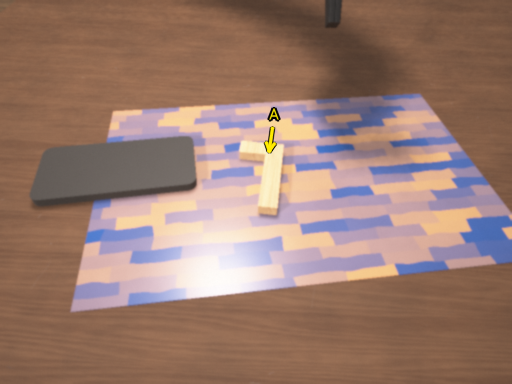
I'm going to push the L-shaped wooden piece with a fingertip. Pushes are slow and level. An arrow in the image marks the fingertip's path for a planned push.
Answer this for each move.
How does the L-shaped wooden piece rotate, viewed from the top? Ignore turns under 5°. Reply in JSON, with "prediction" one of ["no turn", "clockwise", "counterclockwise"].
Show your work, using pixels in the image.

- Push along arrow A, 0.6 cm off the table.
Center of mass: (266, 170)
Path: (272, 127) to (269, 151)
The line of the push goes through the center of mass.
That leaves almost no lever to turn it.
Answer: {"prediction": "no turn"}
